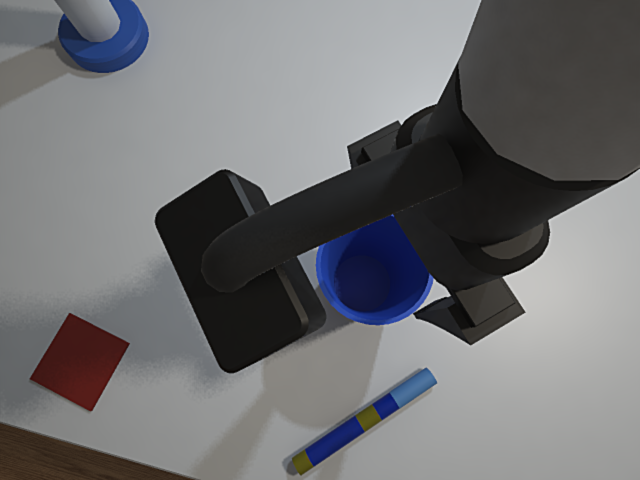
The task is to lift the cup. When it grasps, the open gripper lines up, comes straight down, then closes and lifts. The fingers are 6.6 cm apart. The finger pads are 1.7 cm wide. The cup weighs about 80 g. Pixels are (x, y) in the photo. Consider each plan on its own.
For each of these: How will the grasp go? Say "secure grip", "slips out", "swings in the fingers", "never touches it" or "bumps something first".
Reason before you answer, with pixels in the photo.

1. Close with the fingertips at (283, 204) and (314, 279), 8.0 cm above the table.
Way in: a finger hits the cup at (317, 274).
Answer: bumps something first

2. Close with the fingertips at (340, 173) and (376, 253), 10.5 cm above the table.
Way in: clear.
Between the pads: nothing. They close 0.5 cm short of it.
Answer: never touches it

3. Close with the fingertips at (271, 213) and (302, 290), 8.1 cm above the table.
Way in: clear.
Between the pads: nothing. They close 0.4 cm to the side of it.
Answer: never touches it
